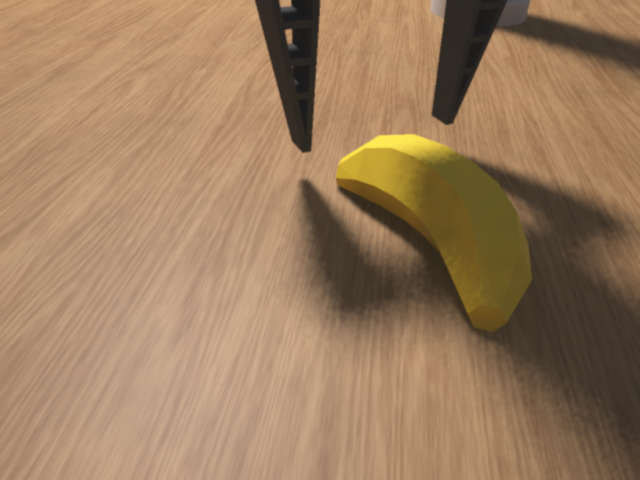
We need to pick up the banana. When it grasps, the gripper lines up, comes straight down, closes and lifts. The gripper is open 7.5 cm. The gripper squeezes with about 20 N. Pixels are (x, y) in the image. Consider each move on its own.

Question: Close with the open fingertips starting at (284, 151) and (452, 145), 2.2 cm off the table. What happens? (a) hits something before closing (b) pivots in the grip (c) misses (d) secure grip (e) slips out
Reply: e

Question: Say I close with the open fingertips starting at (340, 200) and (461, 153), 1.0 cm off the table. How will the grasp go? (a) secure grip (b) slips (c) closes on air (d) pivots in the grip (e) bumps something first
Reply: a

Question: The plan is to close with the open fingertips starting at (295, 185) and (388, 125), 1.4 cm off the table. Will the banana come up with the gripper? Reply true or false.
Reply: false

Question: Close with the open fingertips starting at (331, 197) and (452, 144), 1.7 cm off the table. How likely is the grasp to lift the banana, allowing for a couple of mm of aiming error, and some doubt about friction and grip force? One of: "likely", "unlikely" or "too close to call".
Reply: too close to call

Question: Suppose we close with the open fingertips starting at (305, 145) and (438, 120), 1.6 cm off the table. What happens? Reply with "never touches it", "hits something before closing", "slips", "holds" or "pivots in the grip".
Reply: never touches it
